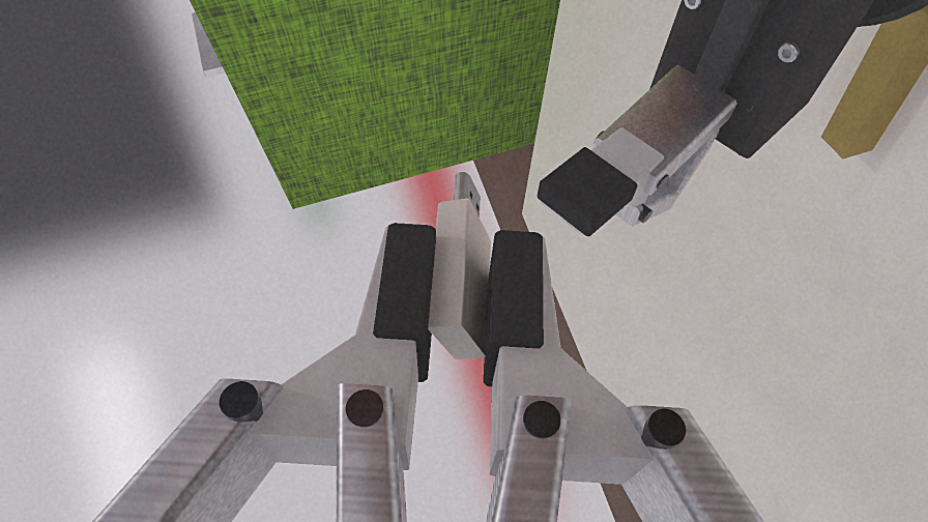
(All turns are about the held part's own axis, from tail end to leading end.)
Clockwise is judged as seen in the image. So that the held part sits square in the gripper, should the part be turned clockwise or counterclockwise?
clockwise

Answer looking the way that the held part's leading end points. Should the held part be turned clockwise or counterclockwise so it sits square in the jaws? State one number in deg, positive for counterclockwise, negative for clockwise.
-19
